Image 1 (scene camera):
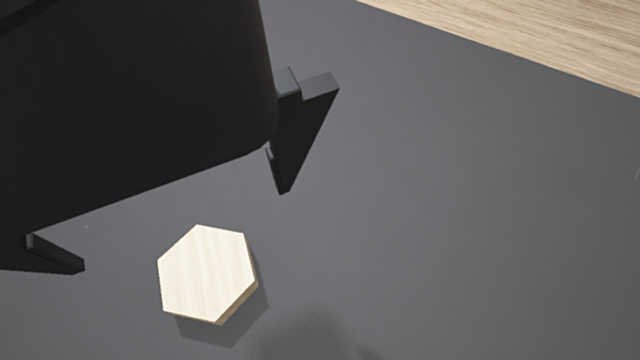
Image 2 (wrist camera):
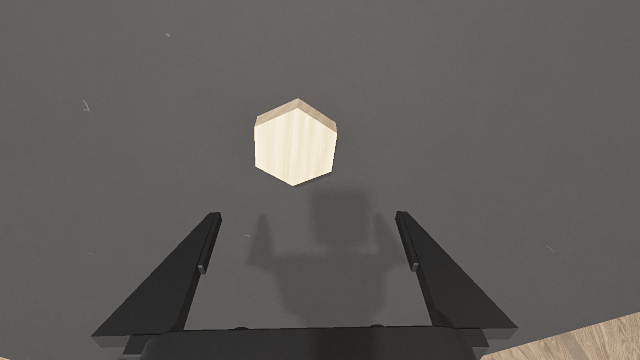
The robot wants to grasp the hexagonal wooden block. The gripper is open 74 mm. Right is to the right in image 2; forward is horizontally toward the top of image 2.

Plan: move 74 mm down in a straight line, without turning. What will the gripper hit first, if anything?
The table
